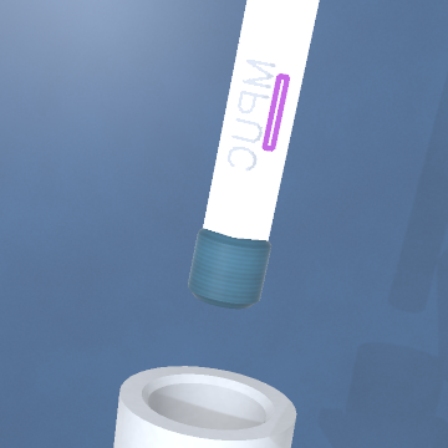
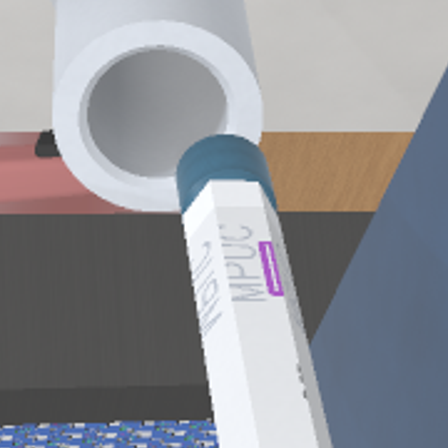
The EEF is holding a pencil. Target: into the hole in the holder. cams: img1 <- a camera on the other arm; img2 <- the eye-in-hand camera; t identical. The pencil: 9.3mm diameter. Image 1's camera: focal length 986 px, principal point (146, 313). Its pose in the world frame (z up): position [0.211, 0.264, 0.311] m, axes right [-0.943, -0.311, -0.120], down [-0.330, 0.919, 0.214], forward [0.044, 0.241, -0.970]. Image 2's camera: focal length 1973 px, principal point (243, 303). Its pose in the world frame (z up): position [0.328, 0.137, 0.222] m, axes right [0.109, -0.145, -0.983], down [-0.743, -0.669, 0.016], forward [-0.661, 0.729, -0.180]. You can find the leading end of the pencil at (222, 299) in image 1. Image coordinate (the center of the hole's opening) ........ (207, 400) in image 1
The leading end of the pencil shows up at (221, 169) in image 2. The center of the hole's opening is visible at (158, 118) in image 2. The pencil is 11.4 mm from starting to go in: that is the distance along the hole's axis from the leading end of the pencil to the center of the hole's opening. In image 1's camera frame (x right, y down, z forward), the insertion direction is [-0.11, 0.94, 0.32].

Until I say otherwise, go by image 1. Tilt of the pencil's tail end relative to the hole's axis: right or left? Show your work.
Leading end at (222, 299)
30 mm back along its center line: (271, 57)
If it were straight, that would be at (256, 55)
The difference has a component of 15.1 px right
At about 8.59 px/mm, that's 15.1 / 8.59 = 1.8 mm
Its tail end leans asin(1.8 / 30) = 3° that way, so its leading end points left
Answer: right
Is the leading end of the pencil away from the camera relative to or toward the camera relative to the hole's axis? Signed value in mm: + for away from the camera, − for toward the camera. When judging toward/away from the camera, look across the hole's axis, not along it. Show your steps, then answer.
Image 1: leading end at (222, 299), hole at (207, 400)
Image 2: leading end at (221, 169), hole at (158, 118)
Let g be the gap along the axis, d the offset away from image 1's camera, and s the offset to the right in image 1
s ≈ 0.0 mm
In image 1 it looks 12.8 mm out along the axis: 0.92 g + 0.39 d = 12.8
In image 2 it looks 5.9 mm across the axis (right is positive): 0.99 d - 0.1 s = 5.9
Solving: g = 11.4 mm, d = 6.0 mm
Answer: 6.0
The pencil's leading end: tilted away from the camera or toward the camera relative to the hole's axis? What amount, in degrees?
toward, 3 degrees
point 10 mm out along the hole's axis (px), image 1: (218, 324)
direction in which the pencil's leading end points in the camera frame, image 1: [-0.17, 0.94, 0.28]
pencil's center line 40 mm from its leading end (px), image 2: (269, 413)
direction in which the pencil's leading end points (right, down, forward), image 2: [-0.11, -0.56, 0.82]
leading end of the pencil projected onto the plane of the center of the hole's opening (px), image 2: (214, 120)
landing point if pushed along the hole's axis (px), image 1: (210, 382)
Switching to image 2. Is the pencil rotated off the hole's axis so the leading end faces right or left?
left
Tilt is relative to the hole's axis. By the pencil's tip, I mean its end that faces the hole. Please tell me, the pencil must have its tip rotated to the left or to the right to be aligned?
To the right.
